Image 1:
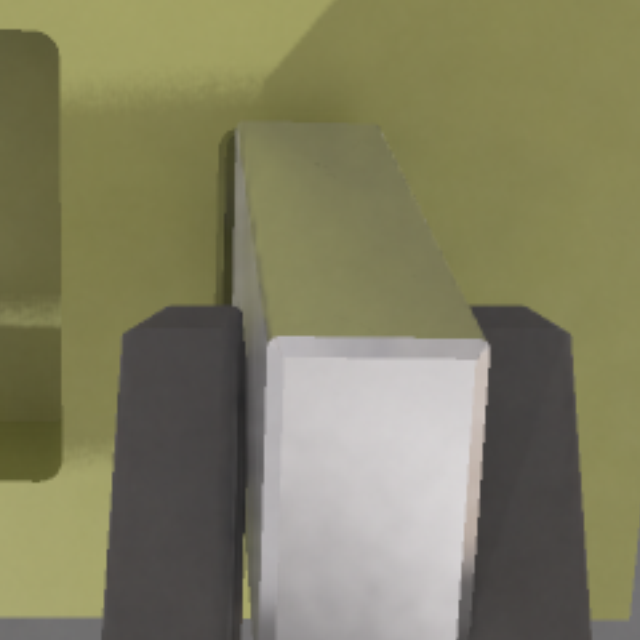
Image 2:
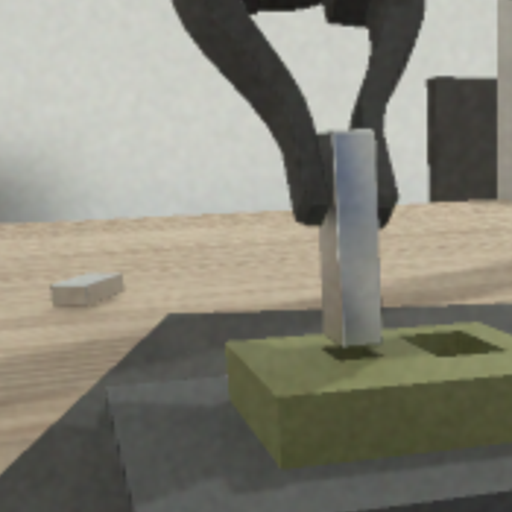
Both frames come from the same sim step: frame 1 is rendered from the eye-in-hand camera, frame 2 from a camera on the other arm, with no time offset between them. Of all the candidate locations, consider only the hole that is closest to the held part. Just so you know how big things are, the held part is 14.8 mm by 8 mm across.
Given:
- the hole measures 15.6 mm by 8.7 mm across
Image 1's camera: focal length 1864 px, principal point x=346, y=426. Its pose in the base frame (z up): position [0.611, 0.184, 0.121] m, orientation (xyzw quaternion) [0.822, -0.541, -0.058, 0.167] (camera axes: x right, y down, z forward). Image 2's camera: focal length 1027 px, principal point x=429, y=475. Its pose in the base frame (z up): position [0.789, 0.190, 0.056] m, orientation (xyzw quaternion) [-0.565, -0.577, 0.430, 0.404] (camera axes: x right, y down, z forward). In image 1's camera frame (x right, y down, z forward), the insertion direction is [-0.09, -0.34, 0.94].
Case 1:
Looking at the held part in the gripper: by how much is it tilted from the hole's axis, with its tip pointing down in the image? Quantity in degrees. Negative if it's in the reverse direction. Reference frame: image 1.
-1

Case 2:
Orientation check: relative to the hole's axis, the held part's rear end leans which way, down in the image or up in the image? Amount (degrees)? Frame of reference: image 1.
1° down

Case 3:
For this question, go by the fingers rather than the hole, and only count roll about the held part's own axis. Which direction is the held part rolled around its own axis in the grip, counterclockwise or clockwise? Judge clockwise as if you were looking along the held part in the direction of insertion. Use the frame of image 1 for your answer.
clockwise

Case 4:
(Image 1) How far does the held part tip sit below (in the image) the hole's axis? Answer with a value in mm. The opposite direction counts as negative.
-1.8

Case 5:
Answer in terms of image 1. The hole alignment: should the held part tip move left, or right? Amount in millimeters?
0.2 mm left

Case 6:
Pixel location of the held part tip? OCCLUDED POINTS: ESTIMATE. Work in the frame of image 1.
x=304, y=251

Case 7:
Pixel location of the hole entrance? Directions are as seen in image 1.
x=299, y=271

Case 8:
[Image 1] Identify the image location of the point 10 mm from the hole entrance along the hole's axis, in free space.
x=311, y=320

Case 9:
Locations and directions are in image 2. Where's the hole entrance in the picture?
x=351, y=351

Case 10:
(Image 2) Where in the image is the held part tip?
x=352, y=341

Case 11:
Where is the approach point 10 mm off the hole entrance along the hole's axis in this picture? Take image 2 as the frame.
x=349, y=301

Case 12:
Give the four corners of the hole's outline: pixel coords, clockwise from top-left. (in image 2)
x=320, y=346, x=361, y=343, x=383, y=356, x=339, y=360

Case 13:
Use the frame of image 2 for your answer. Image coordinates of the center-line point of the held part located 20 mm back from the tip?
x=348, y=237

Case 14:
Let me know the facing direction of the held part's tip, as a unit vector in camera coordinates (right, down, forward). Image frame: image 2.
[0.02, 0.96, 0.29]

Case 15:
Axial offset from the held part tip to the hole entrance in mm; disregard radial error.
2.2 mm

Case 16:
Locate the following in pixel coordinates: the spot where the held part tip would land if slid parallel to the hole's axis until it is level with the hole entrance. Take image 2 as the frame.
x=353, y=353

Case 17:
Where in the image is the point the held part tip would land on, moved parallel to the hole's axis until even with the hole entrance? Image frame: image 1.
x=301, y=241
